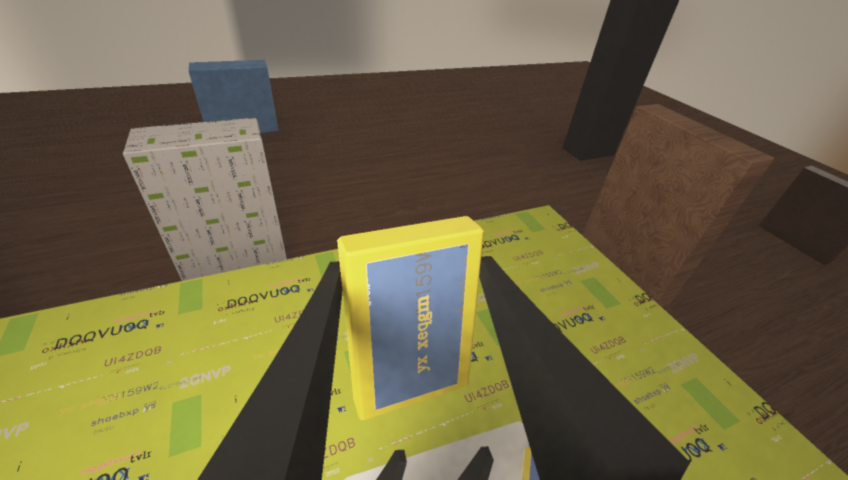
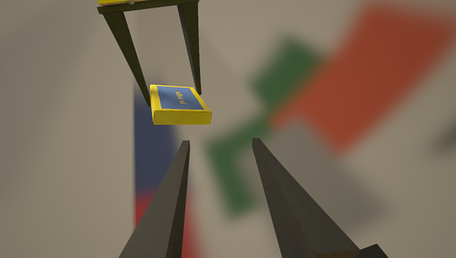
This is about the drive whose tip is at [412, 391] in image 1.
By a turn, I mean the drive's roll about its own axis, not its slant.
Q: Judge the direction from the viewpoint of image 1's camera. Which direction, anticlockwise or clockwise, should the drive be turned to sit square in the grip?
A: clockwise
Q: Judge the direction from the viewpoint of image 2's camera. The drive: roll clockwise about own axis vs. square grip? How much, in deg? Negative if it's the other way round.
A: 17
